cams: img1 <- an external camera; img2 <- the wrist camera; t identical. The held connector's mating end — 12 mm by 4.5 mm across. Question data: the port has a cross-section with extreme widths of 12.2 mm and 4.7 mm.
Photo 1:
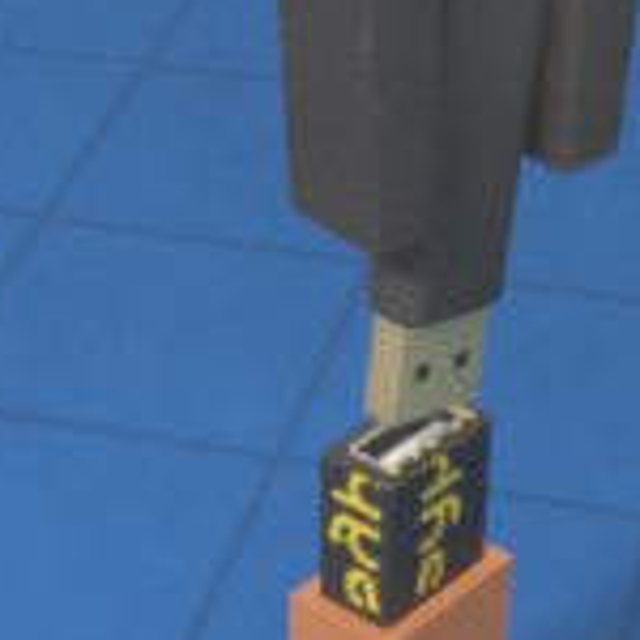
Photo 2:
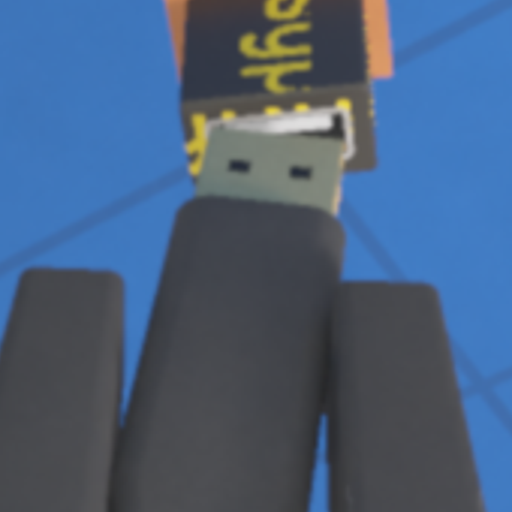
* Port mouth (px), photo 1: (407, 432)
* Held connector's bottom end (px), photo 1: (420, 405)
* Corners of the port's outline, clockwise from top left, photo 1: (352, 450), (426, 399), (461, 416), (387, 467)
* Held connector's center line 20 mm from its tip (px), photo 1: (443, 229)
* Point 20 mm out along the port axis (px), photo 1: (413, 268)
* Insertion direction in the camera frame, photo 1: [0.01, 0.76, 0.64]
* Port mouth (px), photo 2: (279, 139)
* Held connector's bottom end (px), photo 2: (276, 152)
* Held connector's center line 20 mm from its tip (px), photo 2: (248, 295)
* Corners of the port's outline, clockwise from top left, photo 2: (209, 125), (343, 111), (348, 153), (216, 166)
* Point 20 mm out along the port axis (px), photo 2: (279, 278)
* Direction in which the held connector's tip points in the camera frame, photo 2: [0.14, -0.63, 0.77]
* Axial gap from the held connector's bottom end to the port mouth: 4.1 mm
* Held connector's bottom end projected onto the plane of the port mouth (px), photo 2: (276, 125)
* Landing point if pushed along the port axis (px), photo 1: (419, 438)
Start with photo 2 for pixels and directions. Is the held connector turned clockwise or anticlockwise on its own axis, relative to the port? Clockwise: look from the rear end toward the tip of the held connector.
Clockwise
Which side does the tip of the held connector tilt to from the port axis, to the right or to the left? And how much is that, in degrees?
Right, 7 degrees
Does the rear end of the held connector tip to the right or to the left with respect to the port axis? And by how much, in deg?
Left, 7 degrees
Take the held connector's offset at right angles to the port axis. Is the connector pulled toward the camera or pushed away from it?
pulled
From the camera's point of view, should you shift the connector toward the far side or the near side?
The far side
